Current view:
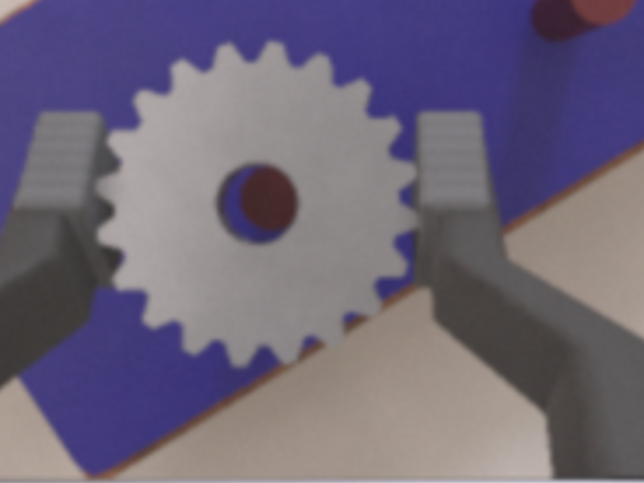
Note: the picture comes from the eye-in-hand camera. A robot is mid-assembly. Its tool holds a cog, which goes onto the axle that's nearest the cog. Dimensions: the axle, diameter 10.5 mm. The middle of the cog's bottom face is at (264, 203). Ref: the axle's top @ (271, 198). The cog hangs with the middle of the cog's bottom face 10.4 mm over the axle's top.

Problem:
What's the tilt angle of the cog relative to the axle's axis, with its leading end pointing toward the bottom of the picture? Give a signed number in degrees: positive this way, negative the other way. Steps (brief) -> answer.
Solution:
Leading end at (264, 203)
10 mm back along its center line: (256, 203)
If it were straight, that would be at (256, 210)
The difference has a component of 7.0 px toward the top of the picture
At about 7.27 px/mm, that's 7.0 / 7.27 = 1.0 mm
Its back end leans asin(1.0 / 10) = 6° that way, so its leading end points toward the bottom of the picture
So: 6

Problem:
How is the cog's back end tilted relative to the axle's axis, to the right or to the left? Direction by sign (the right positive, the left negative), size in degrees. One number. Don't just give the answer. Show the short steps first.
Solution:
Leading end at (264, 203)
10 mm back along its center line: (256, 203)
If it were straight, that would be at (256, 210)
The difference has a component of 0.2 px to the right
At about 7.3 px/mm, that's 0.2 / 7.3 = 0.0 mm
Its back end leans asin(0.0 / 10) = 0° that way
So: 0

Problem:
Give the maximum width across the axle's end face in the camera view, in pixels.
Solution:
66

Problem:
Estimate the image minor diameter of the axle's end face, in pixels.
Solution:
65

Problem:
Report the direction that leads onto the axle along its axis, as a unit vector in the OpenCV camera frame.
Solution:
[0.00, -0.07, 1.00]

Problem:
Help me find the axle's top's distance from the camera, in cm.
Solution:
14.6 cm

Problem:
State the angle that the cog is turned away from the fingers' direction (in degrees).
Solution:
55

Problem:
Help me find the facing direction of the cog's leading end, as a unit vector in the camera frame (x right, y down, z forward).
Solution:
[0.00, 0.03, 1.00]

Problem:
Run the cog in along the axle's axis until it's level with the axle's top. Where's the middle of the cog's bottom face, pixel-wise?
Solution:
(271, 197)

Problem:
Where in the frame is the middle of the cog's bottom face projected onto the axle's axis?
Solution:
(264, 204)
